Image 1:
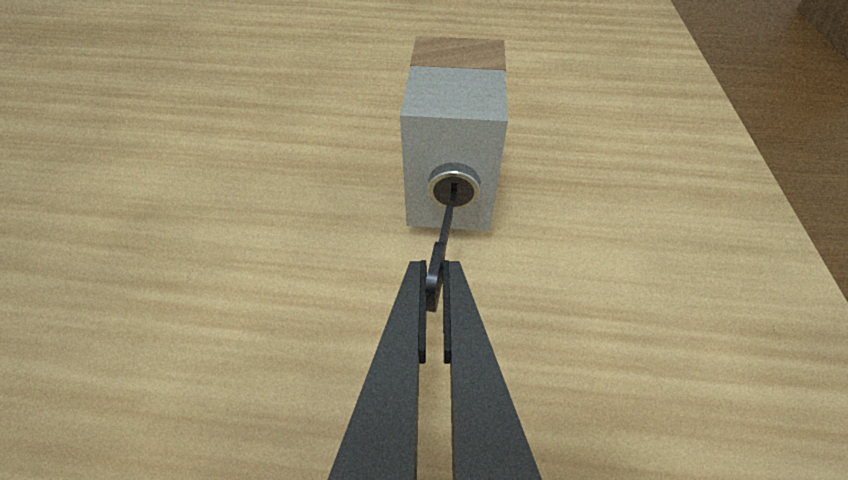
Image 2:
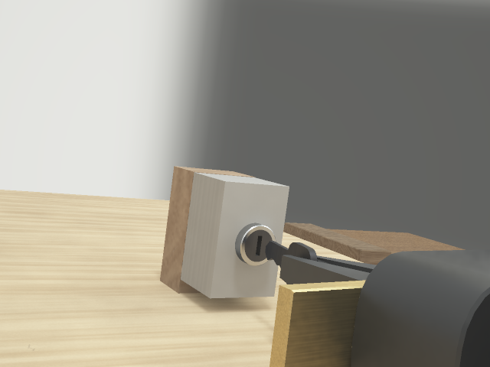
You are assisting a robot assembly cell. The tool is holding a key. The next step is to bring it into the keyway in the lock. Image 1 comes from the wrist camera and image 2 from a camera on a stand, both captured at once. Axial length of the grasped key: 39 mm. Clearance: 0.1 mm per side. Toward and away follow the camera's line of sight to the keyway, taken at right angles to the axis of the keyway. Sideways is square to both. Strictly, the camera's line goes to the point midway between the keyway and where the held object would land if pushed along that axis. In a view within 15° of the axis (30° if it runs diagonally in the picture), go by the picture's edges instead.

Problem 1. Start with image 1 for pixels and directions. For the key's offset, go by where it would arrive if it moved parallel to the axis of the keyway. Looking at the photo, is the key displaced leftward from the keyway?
Yes
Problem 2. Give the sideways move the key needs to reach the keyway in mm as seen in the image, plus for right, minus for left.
+1 mm
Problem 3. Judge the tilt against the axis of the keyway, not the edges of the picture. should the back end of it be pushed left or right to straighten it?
right
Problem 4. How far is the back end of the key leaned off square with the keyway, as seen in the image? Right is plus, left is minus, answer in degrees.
-5.8°
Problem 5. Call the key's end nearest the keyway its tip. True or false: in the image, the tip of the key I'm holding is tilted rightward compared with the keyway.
True
